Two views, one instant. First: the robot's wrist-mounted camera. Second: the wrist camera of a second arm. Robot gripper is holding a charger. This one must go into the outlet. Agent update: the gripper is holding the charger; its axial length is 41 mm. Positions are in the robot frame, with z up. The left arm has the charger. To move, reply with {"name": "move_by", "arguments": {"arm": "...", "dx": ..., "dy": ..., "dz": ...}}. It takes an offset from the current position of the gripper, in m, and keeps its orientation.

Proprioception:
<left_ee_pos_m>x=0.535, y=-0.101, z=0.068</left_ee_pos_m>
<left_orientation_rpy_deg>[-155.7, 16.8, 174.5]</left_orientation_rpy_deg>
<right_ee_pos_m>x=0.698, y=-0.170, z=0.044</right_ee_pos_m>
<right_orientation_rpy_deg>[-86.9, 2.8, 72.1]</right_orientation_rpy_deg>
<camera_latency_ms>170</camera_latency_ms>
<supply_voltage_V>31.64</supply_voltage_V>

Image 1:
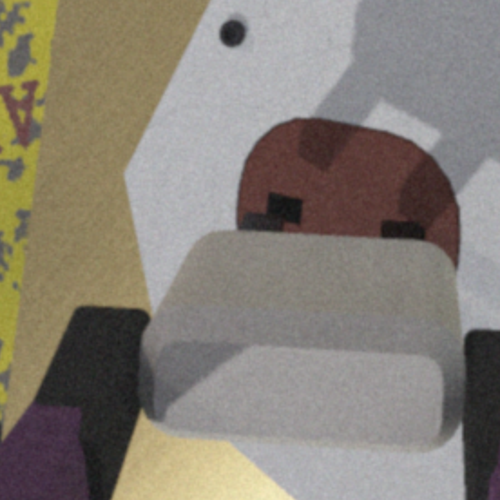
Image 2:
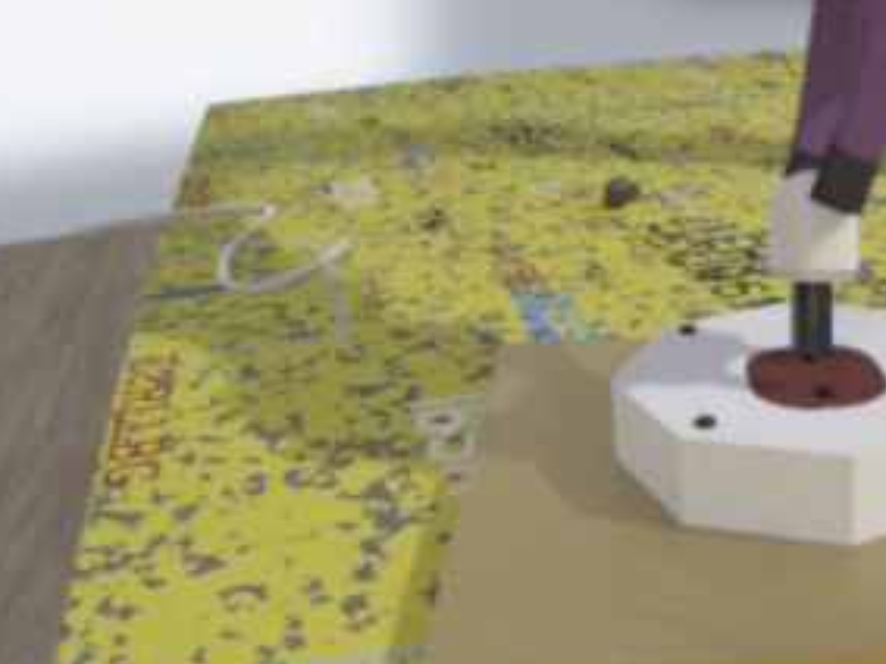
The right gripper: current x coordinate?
0.698
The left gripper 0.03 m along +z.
{"name": "move_by", "arguments": {"arm": "left", "dx": 0.000, "dy": 0.000, "dz": 0.030}}
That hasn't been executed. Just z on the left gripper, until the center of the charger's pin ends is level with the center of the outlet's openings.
{"name": "move_by", "arguments": {"arm": "left", "dx": 0.000, "dy": 0.000, "dz": -0.006}}
